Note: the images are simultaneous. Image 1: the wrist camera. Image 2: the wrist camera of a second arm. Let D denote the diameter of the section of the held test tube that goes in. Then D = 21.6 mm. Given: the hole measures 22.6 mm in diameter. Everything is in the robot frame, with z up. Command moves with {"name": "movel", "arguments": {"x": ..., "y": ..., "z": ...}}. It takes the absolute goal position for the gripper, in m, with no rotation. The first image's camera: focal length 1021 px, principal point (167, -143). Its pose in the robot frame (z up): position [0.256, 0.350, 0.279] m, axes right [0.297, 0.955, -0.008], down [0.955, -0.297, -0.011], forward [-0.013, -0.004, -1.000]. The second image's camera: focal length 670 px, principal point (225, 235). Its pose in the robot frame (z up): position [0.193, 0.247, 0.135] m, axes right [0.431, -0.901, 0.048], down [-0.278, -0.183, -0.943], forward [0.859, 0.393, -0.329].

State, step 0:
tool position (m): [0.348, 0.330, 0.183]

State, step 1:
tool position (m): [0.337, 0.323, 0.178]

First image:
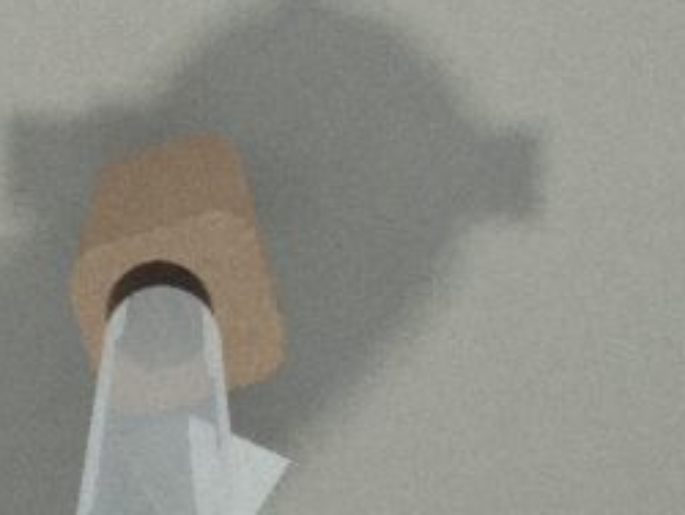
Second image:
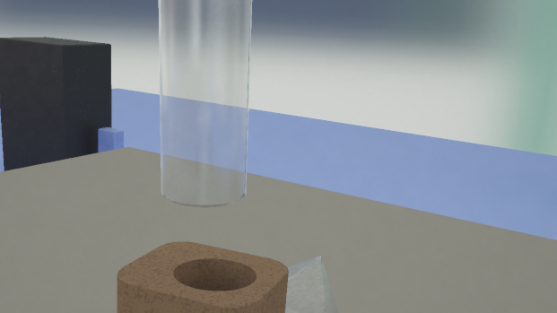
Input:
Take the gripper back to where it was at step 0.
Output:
{"name": "movel", "arguments": {"x": 0.348, "y": 0.330, "z": 0.183}}
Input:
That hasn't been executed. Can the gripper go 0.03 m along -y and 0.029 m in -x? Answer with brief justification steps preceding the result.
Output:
Now at [0.337, 0.323, 0.178]
Move by [-0.029, -0.030, 0.000]
x: 0.337 - 0.029 = 0.308
y: 0.323 - 0.030 = 0.293
z: 0.178 + 0.000 = 0.178
Final answer: {"name": "movel", "arguments": {"x": 0.308, "y": 0.293, "z": 0.178}}
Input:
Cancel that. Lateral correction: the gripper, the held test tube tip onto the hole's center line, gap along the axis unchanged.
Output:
{"name": "movel", "arguments": {"x": 0.341, "y": 0.321, "z": 0.178}}
